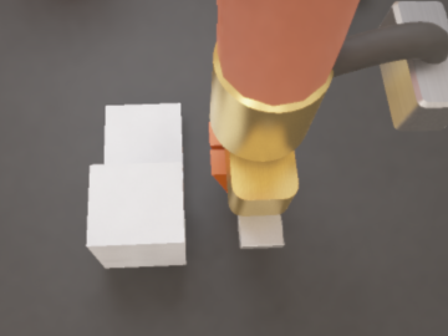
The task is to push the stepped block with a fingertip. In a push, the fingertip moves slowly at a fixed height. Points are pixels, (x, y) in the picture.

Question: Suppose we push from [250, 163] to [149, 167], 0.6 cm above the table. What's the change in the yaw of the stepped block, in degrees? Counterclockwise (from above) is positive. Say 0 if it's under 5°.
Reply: 30
